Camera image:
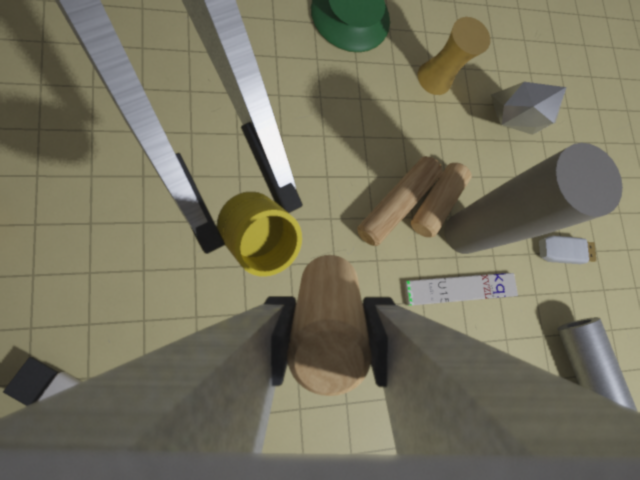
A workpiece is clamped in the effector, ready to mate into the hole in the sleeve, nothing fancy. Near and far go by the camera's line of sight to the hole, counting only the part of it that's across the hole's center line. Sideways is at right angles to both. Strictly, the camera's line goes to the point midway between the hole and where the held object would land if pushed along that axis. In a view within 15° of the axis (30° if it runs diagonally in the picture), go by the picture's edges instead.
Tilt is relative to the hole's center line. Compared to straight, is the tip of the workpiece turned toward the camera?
No

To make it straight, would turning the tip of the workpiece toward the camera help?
Yes

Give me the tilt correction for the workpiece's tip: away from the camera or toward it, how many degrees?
Toward the camera, 26.5°

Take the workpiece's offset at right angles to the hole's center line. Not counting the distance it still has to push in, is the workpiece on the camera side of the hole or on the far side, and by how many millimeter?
On the far side, 7.5 mm.

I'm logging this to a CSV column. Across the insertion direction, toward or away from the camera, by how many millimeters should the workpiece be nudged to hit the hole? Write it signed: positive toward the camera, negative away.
7.5
